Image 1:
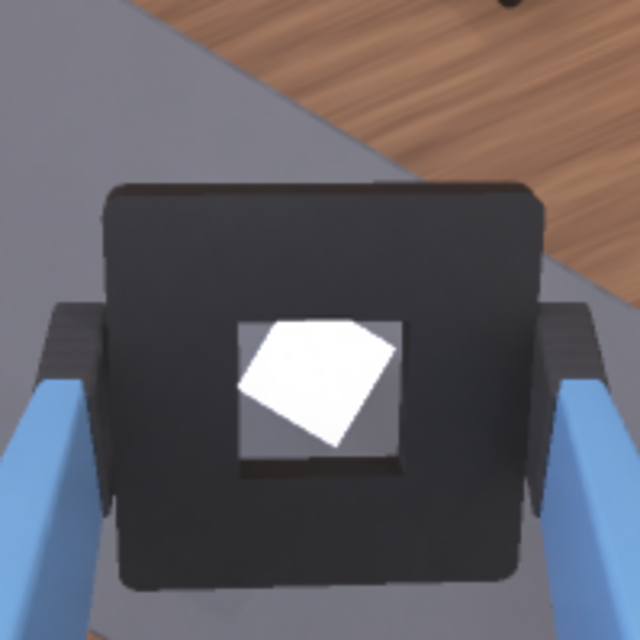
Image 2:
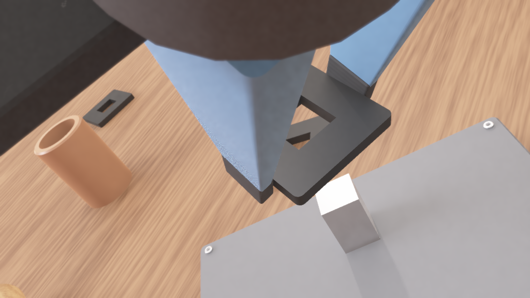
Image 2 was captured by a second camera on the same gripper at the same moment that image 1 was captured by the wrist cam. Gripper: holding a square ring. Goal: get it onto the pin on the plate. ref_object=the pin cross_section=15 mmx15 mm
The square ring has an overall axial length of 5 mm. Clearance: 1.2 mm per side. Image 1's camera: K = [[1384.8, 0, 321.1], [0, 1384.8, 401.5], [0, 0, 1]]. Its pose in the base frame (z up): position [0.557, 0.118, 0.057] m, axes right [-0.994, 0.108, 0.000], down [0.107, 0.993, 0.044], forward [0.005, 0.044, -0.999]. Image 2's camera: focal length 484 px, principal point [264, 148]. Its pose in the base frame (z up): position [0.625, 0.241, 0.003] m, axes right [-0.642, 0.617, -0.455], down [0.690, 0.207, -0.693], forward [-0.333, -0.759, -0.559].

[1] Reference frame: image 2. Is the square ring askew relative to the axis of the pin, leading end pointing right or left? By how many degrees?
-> Left, 12.0°
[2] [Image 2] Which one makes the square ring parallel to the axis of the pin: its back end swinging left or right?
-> Left
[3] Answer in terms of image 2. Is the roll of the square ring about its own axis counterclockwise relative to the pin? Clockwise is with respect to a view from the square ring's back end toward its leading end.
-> Yes
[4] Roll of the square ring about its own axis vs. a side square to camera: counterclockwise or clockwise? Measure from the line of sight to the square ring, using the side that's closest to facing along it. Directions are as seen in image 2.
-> Counterclockwise
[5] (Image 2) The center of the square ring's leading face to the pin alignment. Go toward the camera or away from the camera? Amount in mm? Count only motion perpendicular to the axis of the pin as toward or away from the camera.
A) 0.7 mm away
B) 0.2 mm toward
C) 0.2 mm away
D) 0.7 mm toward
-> A
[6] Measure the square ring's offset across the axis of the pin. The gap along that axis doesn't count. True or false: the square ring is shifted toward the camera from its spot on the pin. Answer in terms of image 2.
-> True
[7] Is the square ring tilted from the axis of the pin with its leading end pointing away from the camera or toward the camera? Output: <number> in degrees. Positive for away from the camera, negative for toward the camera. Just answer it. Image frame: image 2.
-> 16.7
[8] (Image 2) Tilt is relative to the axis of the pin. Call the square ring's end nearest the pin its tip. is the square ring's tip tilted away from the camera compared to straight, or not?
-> yes
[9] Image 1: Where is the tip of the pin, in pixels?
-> [316, 368]
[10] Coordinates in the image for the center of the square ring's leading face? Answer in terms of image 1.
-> [319, 383]
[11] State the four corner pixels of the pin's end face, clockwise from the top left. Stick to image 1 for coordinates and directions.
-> [296, 289], [394, 348], [335, 446], [237, 387]
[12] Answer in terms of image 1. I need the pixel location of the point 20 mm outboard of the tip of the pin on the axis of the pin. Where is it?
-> [315, 371]
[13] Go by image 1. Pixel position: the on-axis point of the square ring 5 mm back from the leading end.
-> [323, 401]
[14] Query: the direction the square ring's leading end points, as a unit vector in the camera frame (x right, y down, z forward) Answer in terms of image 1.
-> [-0.08, -0.38, 0.92]
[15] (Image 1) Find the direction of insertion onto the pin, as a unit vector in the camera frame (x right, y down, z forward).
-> [0.00, -0.04, 1.00]
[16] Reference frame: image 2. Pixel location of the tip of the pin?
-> [335, 193]
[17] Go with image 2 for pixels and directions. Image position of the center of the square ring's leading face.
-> [301, 130]
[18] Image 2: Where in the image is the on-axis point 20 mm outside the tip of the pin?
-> [314, 158]
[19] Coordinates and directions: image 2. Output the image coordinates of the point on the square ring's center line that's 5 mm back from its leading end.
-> [299, 121]
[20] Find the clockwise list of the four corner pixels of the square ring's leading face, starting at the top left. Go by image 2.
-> [214, 137], [301, 68], [393, 123], [300, 208]
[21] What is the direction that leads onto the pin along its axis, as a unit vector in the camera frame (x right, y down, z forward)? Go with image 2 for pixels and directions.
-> [0.46, 0.69, 0.56]
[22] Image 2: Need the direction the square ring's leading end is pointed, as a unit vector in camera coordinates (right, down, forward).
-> [0.19, 0.61, 0.77]
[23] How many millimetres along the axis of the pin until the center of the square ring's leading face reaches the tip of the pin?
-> 33.7 mm
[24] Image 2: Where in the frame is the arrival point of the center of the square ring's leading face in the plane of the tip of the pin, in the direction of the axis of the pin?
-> [337, 193]
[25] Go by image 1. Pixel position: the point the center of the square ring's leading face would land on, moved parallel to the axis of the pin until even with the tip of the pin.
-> [319, 375]
